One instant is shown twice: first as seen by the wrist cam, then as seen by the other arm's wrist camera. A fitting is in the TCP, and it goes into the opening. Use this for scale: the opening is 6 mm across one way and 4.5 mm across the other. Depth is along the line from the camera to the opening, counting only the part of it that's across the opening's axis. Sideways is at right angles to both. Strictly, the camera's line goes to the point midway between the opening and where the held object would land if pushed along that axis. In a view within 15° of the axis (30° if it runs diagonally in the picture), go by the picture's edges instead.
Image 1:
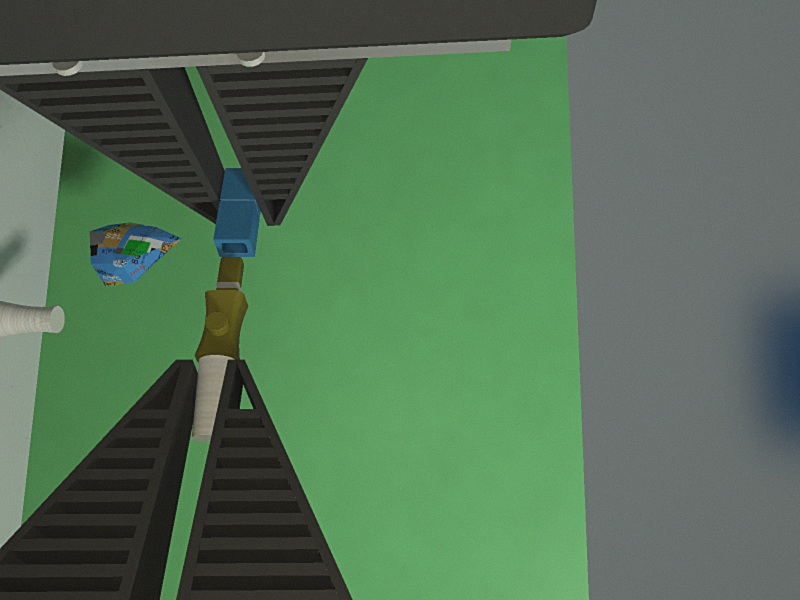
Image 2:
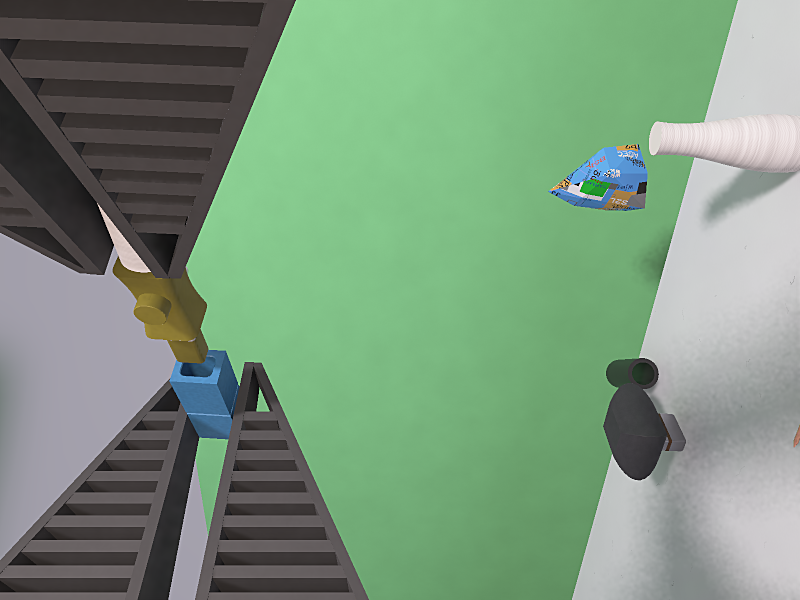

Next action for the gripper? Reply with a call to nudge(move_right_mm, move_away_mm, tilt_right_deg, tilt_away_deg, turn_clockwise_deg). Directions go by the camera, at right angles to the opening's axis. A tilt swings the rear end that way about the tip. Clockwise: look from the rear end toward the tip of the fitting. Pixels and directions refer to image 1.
nudge(0.0, 0.0, 0, 0, 0)
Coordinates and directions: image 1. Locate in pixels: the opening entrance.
(234, 248)
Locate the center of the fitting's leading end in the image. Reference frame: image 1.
(232, 261)
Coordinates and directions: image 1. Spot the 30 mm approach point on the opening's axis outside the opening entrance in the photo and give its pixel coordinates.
(218, 356)
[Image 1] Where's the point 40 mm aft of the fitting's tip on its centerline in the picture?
(210, 414)
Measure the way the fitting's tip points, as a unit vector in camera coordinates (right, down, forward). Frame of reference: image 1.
[-0.01, -0.85, 0.53]
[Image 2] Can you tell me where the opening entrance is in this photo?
(198, 365)
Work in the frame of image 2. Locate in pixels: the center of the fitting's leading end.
(193, 354)
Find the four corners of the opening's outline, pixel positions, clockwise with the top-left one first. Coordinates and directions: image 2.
(185, 354), (216, 356), (210, 376), (179, 375)
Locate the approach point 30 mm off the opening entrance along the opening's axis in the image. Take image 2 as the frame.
(150, 261)
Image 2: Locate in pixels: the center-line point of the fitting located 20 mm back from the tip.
(162, 286)
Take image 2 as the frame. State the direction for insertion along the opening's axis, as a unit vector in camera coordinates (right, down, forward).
[0.00, 0.62, 0.79]
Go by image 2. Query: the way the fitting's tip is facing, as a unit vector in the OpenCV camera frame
[0.01, 0.62, 0.79]
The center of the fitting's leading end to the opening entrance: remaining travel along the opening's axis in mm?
3.8 mm
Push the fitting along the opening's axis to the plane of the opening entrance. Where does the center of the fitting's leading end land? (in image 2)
(198, 365)
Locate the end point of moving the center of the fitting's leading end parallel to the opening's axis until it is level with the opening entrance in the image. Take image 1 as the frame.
(234, 248)
